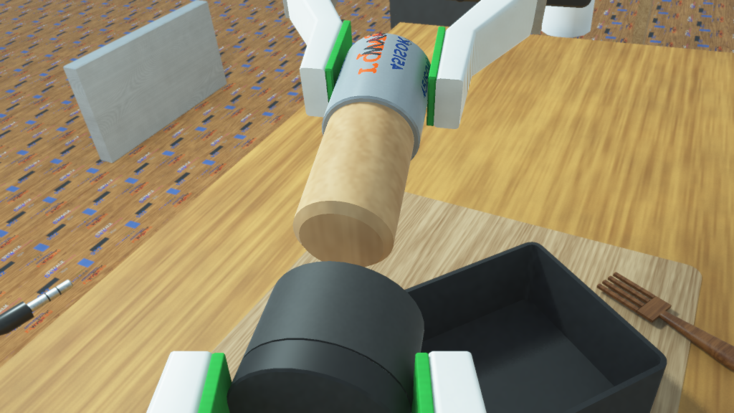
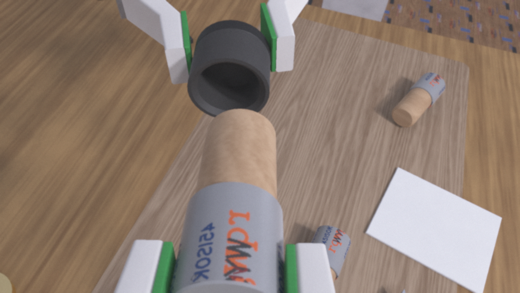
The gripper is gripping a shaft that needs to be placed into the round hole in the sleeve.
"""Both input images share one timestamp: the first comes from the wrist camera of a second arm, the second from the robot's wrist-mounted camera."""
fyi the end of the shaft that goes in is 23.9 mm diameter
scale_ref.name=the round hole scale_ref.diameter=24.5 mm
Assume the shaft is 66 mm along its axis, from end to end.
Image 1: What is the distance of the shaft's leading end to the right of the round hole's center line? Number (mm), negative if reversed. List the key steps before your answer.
Leading end at [341, 242], round hole at [346, 318]
Gap along the axis ≈ 21.5 mm
Pushed straight in, it lands at [316, 313]
Its miss has a component of 29.9 px left
Scale that way ≈ 4.98 px/mm
Offset = 29.9 / 4.98 = 6.0 mm
Answer: -6.0
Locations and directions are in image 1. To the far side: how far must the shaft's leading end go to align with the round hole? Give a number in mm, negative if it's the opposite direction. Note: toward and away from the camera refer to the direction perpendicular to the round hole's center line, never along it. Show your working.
Image 1: leading end at [341, 242], round hole at [346, 318]
Image 2: leading end at [241, 133], round hole at [228, 91]
Let g be the gap along the axis, d the offset away from image 1's camera, and s the offset to the right in image 1
s ≈ -6.0 mm
In image 1 it looks 16.0 mm out along the axis: 0.78 g - 0.62 d - 0.02 s = 16.0
In image 2 it looks 13.9 mm out along the axis: 0.67 g + 0.68 d + 0.28 s = 13.9
Solving: g = 21.6 mm, d = 1.6 mm
Answer: -1.6
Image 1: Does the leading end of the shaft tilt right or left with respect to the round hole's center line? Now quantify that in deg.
right, 3 deg
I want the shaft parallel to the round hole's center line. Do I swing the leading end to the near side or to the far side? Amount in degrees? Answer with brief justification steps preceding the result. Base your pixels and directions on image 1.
Leading end at [341, 242]
50 mm back along its center line: [378, 105]
If it were straight, that would be at [380, 128]
The difference has a component of 22.5 px to the near side
At about 2.97 px/mm, that's 22.5 / 2.97 = 7.6 mm
Its rear end leans asin(7.6 / 50) = 9° that way, so its leading end points to the far side
Answer: near side, 9 deg
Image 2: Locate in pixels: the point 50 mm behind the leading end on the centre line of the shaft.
[231, 255]
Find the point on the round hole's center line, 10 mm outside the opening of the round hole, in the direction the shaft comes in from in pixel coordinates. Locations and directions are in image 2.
[226, 109]
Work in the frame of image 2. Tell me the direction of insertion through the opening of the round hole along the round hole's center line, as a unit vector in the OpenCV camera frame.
[0.03, -0.76, 0.65]
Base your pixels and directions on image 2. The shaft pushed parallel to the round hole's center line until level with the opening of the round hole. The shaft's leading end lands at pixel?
[244, 91]
